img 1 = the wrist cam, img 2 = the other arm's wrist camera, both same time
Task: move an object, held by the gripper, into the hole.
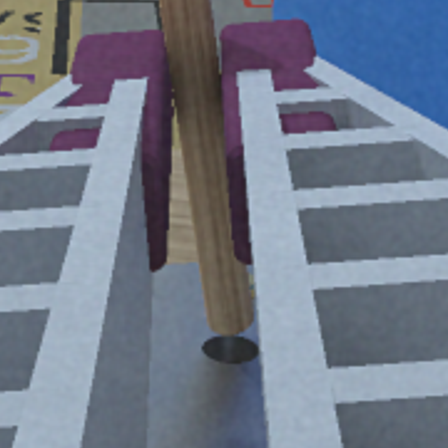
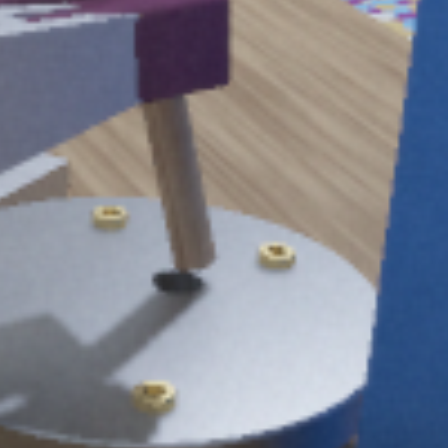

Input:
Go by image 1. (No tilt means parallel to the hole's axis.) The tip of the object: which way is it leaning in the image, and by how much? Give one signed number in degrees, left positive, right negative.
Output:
-9°
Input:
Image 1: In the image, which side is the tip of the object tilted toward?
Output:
Right
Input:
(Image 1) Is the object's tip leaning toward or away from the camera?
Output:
It's leaning away from the camera.
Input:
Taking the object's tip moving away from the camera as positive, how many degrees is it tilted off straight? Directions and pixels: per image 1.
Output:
11°
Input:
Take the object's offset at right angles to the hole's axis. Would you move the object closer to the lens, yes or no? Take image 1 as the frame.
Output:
Yes
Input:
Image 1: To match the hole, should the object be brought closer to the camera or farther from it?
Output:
Closer
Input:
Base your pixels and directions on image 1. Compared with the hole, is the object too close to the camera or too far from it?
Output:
Too far
